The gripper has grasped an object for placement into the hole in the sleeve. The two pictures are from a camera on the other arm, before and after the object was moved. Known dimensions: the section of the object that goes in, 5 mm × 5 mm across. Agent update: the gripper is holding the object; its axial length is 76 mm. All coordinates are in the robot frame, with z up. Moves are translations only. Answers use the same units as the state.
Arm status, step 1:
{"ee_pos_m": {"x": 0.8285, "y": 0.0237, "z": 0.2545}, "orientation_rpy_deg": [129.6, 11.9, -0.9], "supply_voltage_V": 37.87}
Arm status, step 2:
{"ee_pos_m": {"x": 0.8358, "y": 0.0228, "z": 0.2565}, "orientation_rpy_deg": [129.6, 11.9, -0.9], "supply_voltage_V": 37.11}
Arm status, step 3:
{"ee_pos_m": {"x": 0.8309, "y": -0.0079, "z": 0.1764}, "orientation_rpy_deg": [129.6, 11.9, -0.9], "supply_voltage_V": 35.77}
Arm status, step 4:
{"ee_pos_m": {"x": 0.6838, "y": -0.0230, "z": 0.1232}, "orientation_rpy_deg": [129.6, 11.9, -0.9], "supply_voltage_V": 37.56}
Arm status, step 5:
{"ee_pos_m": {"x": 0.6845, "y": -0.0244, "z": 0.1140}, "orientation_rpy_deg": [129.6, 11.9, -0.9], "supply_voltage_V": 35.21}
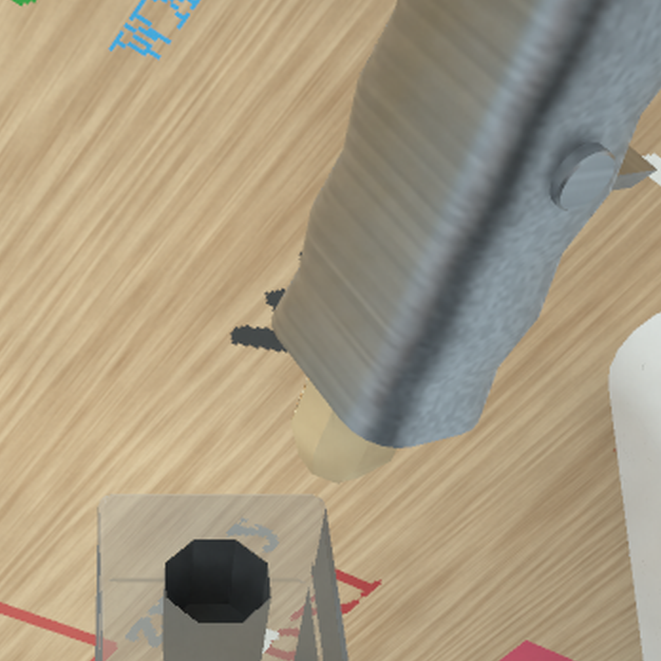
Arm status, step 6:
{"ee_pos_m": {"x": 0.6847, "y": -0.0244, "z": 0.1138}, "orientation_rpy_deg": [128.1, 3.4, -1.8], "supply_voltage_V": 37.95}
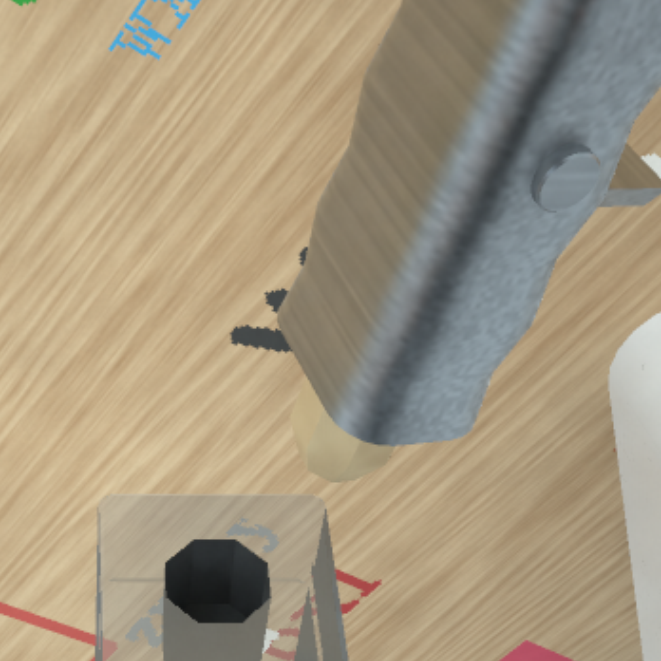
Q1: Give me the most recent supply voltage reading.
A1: 37.95 V
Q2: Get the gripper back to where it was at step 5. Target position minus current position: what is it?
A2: {"x": -0.0002, "y": 0.0000, "z": 0.0002}
